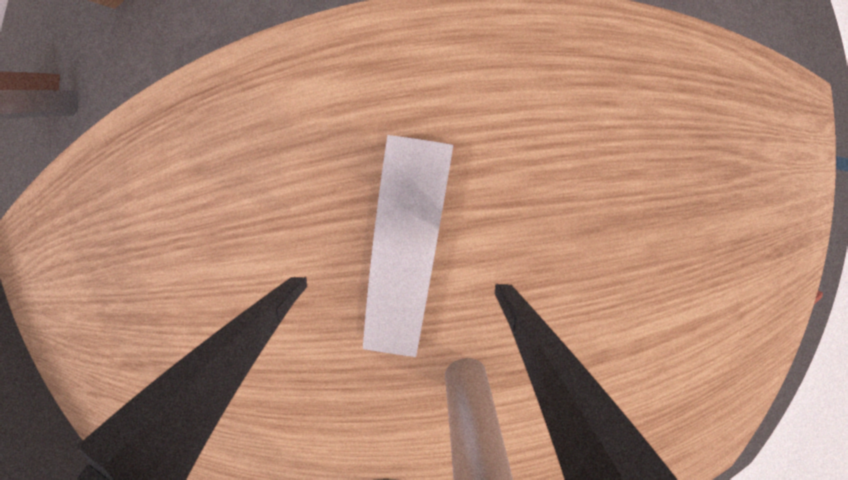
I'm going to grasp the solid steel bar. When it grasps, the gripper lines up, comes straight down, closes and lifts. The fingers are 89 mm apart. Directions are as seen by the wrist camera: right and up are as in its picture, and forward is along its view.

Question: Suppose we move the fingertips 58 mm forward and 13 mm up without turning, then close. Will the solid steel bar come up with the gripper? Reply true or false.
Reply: true

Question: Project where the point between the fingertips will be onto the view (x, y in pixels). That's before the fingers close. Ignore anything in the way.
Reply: (406, 252)

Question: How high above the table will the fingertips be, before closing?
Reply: 10 mm

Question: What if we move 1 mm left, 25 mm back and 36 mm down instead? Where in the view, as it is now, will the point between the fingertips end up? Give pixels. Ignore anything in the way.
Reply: (392, 381)

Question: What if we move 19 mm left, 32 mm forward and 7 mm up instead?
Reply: (370, 264)

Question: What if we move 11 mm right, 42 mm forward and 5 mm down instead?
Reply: (422, 283)

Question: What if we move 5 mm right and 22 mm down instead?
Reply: (409, 333)

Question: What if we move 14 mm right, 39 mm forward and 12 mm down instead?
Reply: (428, 296)

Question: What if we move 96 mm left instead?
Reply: (222, 279)

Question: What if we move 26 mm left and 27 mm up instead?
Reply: (342, 228)

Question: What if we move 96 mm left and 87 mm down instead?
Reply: (243, 423)
